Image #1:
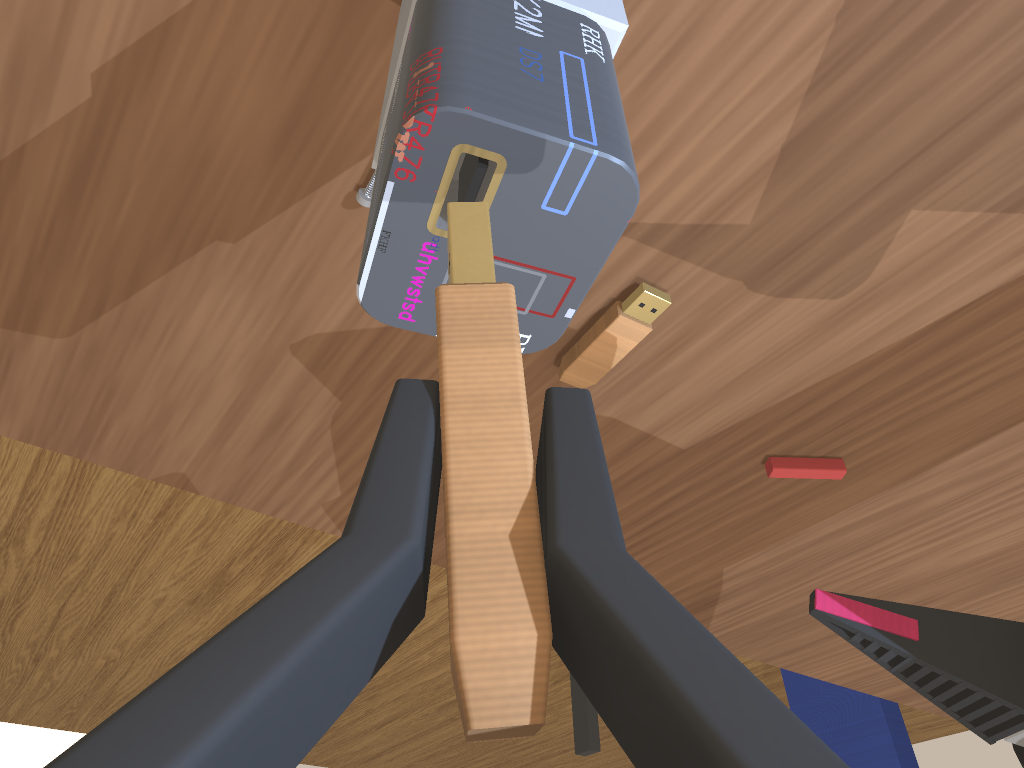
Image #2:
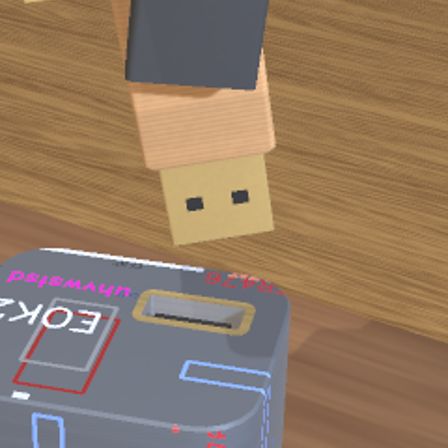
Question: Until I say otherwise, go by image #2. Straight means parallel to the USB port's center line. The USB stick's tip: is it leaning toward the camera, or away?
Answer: away

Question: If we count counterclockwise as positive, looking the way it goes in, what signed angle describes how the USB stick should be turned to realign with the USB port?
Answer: -16°

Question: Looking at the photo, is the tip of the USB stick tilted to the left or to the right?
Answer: To the right.

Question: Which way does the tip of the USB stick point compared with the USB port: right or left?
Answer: Right

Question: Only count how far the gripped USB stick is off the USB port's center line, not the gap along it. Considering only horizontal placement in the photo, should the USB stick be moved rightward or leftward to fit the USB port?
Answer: It should be moved leftward.
